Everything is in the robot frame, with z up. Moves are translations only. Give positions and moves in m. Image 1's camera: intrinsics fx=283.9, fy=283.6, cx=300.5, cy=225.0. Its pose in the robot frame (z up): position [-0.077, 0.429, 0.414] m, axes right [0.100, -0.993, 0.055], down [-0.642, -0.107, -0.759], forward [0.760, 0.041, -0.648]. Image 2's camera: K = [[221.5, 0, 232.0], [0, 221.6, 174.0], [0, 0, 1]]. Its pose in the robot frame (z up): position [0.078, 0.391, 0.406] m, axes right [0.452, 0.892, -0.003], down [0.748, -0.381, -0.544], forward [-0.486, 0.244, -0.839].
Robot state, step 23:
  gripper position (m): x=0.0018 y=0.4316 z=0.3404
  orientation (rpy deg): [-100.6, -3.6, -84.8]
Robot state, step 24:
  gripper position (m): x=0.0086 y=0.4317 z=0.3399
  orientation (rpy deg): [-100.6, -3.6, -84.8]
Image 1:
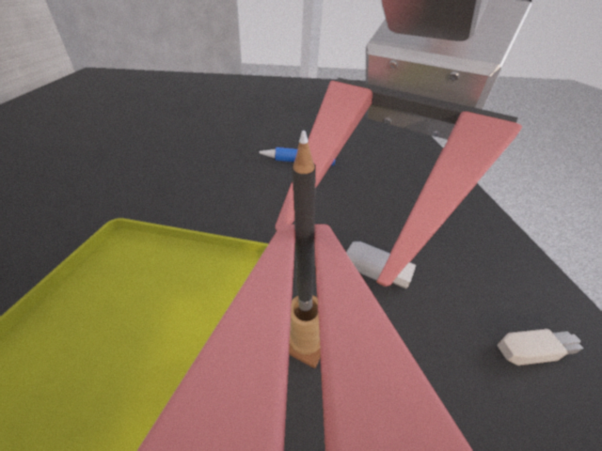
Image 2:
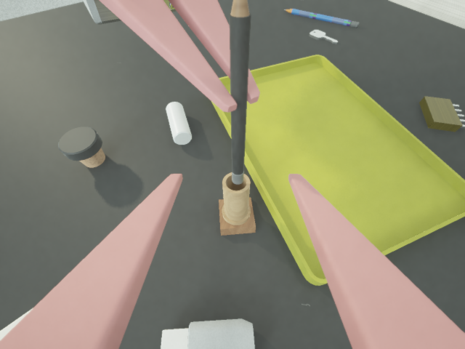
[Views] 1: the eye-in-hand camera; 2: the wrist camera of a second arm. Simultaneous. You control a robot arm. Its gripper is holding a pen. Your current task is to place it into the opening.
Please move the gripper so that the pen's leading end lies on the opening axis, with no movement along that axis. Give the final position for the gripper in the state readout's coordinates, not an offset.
x=0.0074 y=0.4313 z=0.3398
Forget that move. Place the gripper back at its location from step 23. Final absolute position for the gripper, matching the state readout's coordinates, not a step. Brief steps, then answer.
Now at x=0.0086 y=0.4317 z=0.3399
Move by x=-0.0068 y=-0.0001 z=0.0005
x: 0.0086 - 0.0068 = 0.0018
y: 0.4317 - 0.0001 = 0.4316
z: 0.3399 + 0.0005 = 0.3404
Answer: x=0.0018 y=0.4316 z=0.3404
